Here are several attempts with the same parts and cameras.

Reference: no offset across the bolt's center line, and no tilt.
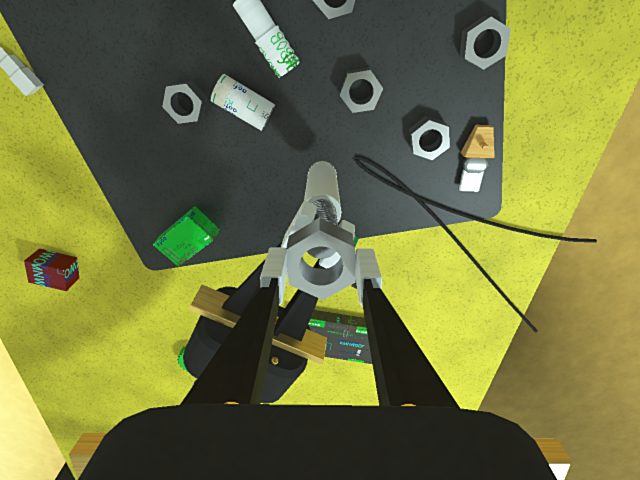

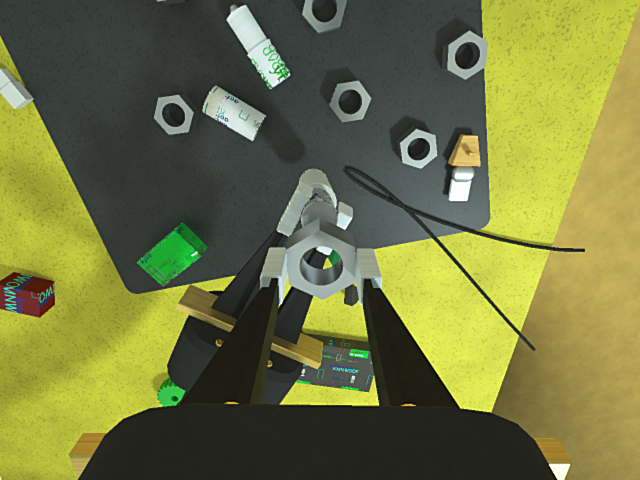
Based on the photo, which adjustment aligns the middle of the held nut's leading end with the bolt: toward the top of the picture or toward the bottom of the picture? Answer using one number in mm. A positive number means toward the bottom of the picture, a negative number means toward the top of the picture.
-15.0
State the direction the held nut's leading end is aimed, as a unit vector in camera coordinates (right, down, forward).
[0.01, -0.40, 0.92]

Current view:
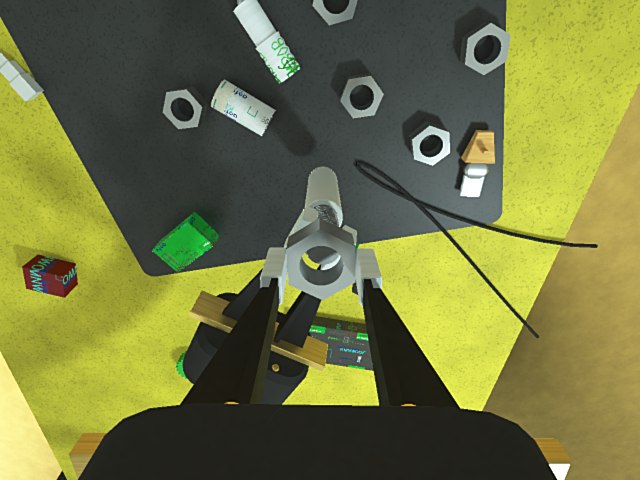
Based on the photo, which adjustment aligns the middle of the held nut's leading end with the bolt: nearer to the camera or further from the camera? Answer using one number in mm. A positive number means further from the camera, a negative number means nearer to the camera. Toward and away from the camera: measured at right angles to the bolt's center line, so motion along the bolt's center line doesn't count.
1.4
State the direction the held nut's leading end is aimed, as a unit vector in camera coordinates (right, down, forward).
[0.00, -0.37, 0.93]

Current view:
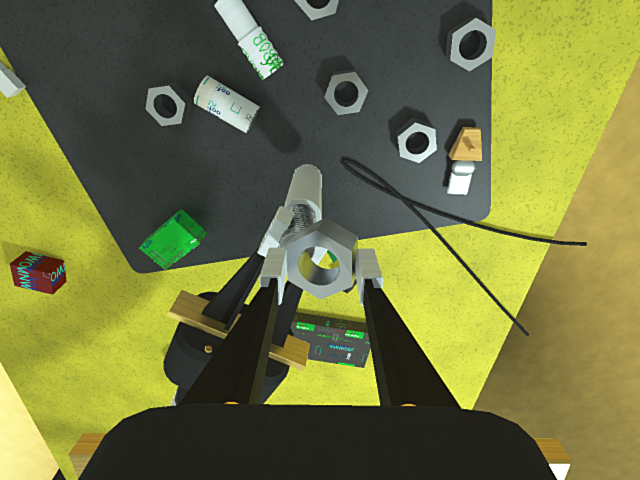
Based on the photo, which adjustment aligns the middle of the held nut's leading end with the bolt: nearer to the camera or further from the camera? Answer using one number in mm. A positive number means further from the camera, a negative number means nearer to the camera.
2.7
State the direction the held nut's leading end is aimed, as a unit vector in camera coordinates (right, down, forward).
[0.26, -0.40, 0.88]

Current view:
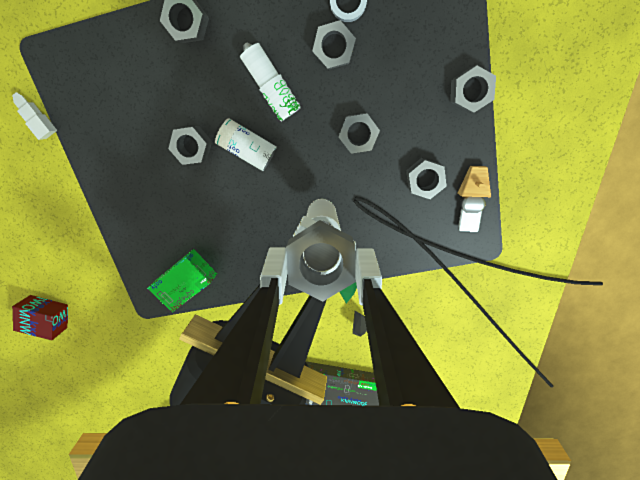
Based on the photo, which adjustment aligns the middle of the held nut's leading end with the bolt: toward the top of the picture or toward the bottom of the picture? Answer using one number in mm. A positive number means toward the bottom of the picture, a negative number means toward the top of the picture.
0.0
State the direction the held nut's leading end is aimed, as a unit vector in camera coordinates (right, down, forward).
[0.01, -0.21, 0.98]

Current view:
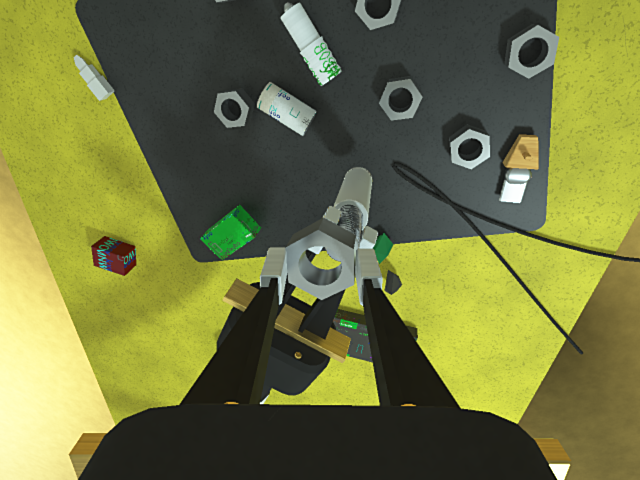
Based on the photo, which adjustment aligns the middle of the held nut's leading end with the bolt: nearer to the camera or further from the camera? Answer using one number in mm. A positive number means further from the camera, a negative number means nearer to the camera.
4.4
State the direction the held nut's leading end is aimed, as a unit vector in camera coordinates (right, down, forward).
[0.16, -0.39, 0.91]

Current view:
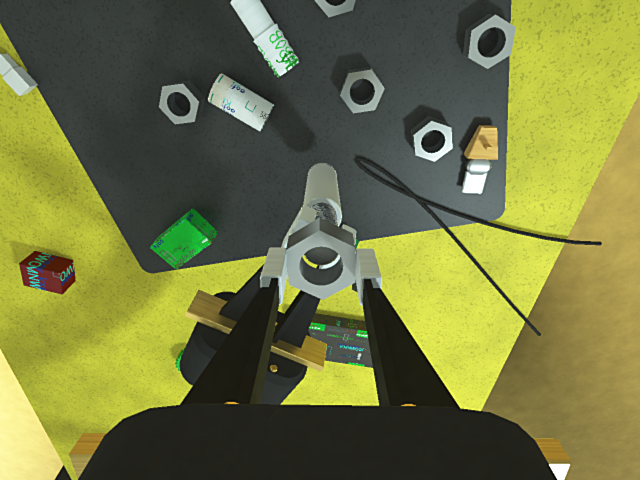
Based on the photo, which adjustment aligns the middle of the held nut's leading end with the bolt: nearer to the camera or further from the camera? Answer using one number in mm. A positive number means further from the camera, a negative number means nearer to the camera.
0.0
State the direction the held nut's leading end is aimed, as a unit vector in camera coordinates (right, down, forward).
[0.01, -0.41, 0.91]

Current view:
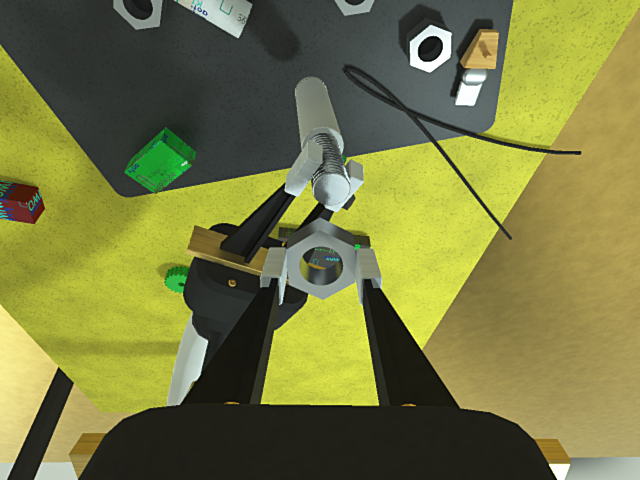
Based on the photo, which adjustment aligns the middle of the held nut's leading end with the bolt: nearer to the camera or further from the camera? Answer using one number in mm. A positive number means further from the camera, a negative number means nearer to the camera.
-25.0
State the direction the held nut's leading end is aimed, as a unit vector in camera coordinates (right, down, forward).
[0.01, -0.40, 0.92]
